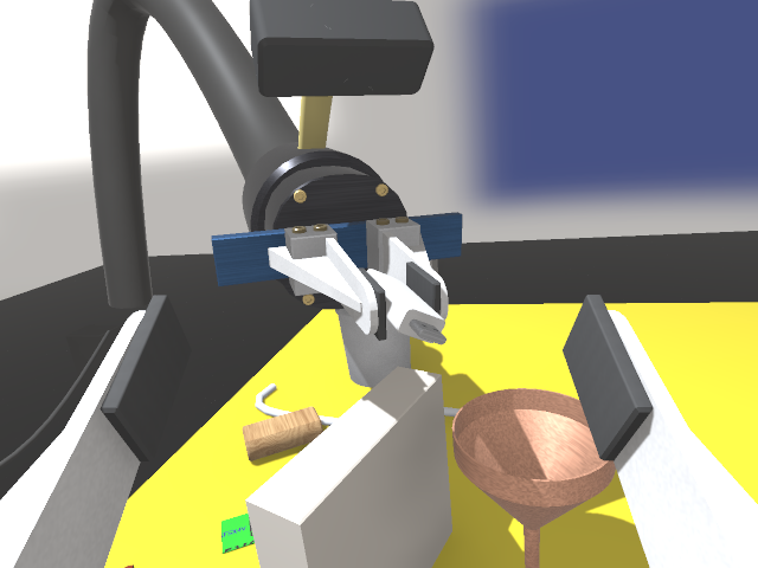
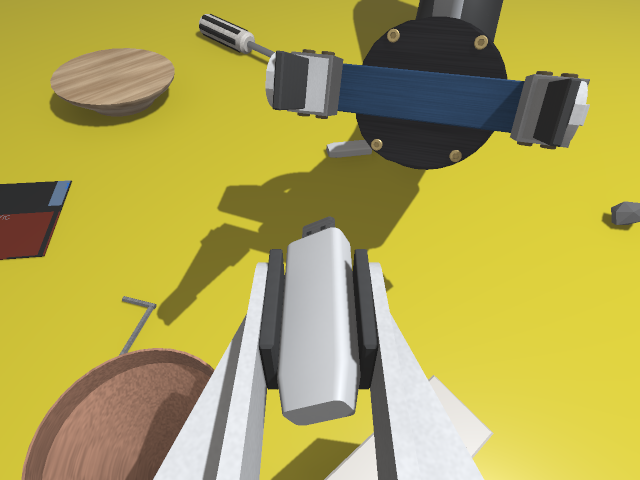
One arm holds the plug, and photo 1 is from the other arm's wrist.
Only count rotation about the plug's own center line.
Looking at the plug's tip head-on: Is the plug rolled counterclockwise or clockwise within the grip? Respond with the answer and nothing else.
clockwise
